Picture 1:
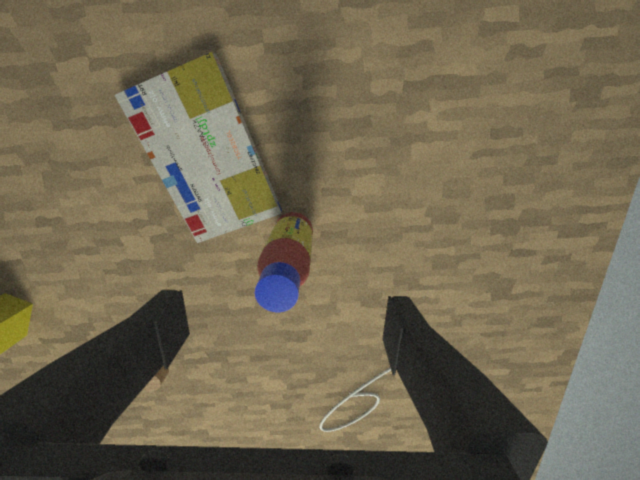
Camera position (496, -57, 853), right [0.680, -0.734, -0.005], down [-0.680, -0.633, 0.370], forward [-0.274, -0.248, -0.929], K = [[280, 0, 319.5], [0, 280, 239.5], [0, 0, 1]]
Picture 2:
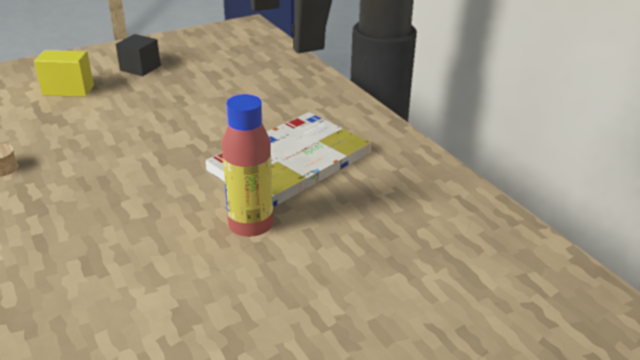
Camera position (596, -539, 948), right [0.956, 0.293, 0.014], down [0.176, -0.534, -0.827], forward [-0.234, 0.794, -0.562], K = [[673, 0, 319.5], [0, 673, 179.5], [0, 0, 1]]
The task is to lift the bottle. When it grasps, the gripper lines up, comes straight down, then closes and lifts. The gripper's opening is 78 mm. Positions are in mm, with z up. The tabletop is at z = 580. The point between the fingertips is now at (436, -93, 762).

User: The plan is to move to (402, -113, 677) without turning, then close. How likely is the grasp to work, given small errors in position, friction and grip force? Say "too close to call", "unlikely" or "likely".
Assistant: likely
